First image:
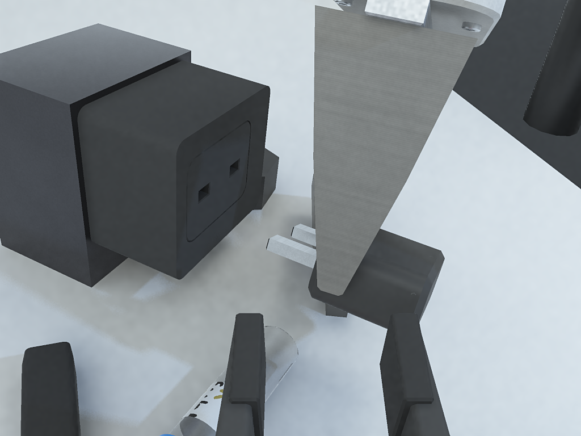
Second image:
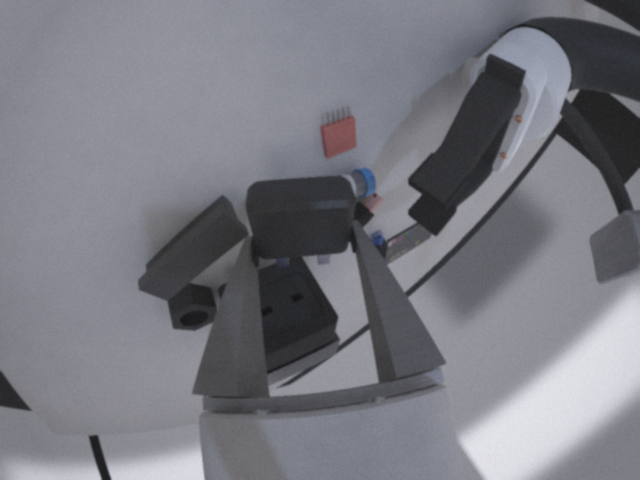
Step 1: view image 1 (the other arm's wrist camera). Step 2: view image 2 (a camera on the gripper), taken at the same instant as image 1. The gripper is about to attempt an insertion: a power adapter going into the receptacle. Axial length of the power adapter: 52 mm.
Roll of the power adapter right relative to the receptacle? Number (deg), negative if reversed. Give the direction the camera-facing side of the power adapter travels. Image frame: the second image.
-21
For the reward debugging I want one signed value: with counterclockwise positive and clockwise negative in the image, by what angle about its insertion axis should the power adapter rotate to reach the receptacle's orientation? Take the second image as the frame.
21°
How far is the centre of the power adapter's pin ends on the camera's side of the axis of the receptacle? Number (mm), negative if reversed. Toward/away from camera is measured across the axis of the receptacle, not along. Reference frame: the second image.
-6
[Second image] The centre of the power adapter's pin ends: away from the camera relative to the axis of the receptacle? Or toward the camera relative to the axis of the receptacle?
Away
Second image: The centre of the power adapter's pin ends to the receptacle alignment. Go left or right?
Left
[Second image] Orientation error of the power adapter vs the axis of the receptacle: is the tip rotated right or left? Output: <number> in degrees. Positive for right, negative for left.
0
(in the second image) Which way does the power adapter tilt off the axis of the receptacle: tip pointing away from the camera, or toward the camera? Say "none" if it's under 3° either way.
none
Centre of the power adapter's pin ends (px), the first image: (283, 235)
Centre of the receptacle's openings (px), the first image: (220, 180)
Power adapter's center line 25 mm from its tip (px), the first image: (351, 261)
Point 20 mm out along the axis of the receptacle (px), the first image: (266, 197)
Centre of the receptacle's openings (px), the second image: (281, 304)
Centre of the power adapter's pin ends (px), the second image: (303, 263)
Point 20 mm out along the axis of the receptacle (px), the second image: (278, 289)
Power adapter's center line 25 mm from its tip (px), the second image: (301, 233)
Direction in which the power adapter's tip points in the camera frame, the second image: [-0.02, 0.63, 0.78]
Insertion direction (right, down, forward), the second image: [-0.02, 0.63, 0.78]
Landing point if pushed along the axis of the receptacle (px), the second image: (304, 293)
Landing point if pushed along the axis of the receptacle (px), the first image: (195, 201)
